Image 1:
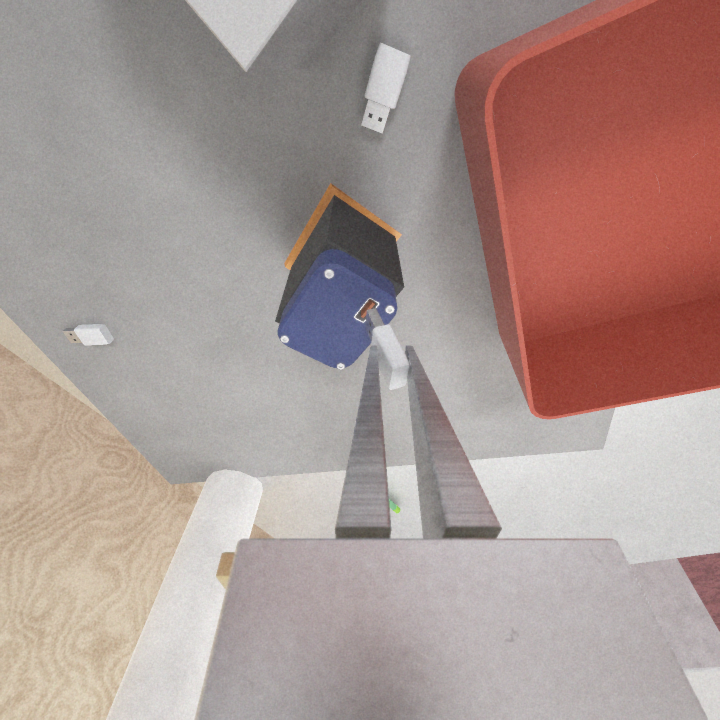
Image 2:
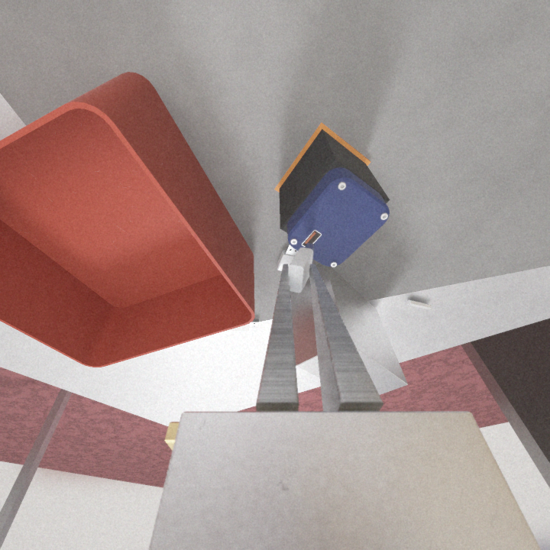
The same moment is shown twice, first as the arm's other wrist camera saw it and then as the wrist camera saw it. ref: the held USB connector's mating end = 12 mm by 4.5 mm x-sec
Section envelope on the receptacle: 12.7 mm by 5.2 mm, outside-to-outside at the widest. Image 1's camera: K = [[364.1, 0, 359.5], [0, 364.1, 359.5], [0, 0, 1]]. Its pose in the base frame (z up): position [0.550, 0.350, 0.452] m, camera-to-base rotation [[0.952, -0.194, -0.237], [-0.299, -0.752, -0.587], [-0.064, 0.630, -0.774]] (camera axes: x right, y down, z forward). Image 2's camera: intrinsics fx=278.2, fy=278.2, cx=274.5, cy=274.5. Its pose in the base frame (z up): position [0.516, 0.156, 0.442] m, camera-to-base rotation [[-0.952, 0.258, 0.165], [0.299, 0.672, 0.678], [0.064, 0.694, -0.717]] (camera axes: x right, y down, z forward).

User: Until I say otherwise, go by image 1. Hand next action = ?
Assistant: Swing the held USB connector's back end 18° to the left and 13° nearer to the camera, pivoting on its tip. Twist it 34° clockwise, as seen from its back end. Shift the held USB connector 2 mm to the left and 2 mm further from the camera. Then guide it straight in.

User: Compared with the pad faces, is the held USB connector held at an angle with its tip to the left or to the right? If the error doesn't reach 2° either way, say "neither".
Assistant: left
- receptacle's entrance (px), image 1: (366, 310)
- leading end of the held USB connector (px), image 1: (370, 318)
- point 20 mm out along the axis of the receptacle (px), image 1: (367, 336)
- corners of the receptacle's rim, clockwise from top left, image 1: (369, 298), (378, 303), (363, 322), (354, 317)
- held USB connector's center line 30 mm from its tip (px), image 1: (395, 370)
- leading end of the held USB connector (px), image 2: (310, 252)
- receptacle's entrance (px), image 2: (311, 239)
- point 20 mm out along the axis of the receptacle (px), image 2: (314, 259)
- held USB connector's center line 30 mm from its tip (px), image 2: (297, 275)
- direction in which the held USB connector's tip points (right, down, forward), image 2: [0.32, -0.46, 0.82]
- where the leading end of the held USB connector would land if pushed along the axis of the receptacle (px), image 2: (308, 242)
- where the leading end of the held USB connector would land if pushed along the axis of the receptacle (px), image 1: (369, 305)
